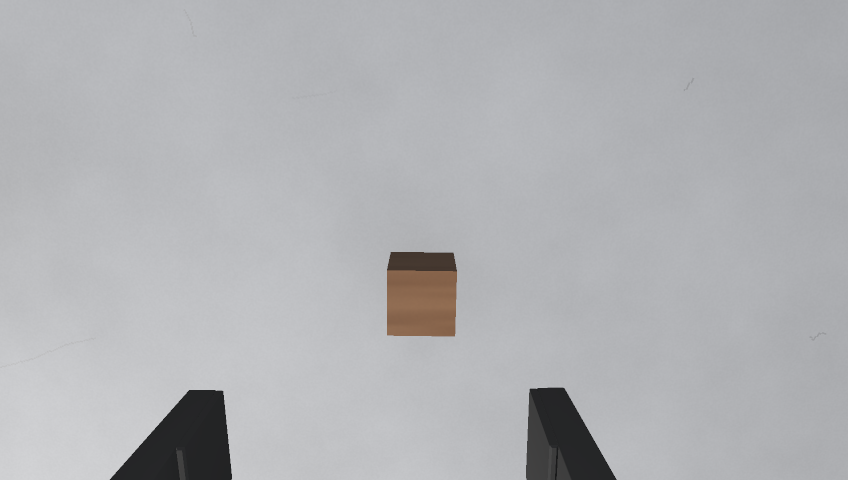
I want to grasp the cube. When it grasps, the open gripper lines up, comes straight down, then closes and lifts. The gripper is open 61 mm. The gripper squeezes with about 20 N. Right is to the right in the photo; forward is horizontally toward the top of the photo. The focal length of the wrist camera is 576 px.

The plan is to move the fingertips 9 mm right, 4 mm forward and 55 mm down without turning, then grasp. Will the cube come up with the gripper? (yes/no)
no

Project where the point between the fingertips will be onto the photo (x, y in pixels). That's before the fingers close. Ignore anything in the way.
[422, 315]

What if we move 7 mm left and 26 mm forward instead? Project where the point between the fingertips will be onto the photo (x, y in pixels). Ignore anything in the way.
[338, 315]

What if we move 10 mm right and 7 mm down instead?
[425, 415]
